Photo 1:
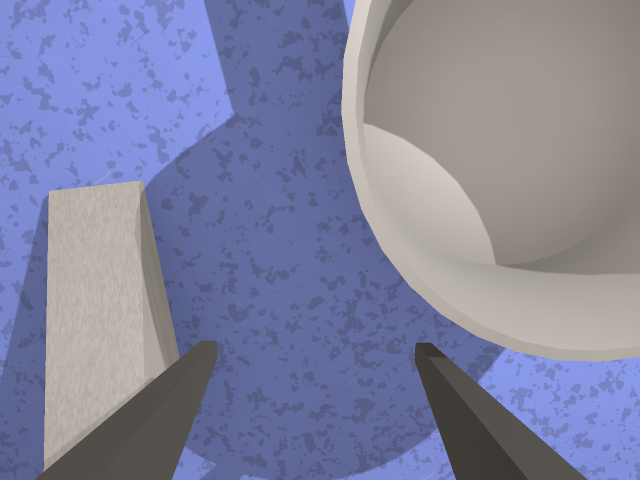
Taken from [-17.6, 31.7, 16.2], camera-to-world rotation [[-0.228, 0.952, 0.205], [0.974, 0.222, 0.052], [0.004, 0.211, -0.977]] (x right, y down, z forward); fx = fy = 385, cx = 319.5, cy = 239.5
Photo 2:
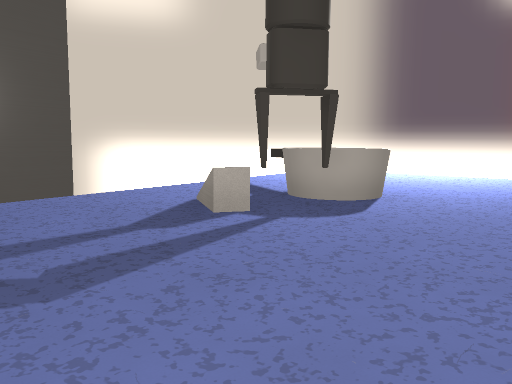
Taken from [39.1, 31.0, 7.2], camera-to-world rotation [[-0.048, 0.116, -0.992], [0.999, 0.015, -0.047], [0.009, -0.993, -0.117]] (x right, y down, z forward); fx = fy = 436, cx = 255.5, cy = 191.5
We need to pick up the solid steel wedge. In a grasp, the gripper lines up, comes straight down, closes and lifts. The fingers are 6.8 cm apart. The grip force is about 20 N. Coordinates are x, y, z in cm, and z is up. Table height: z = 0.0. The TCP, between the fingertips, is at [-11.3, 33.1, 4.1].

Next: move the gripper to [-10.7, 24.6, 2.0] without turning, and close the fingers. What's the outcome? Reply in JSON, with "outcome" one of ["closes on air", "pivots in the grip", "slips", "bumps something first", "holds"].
{"outcome": "slips"}

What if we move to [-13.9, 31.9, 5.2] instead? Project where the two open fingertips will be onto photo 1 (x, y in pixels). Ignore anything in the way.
[185, 281] and [410, 283]

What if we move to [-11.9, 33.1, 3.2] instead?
[226, 322] and [413, 324]

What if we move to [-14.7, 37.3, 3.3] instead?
[359, 276] and [551, 278]

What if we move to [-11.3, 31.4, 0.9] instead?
[197, 303] and [357, 305]
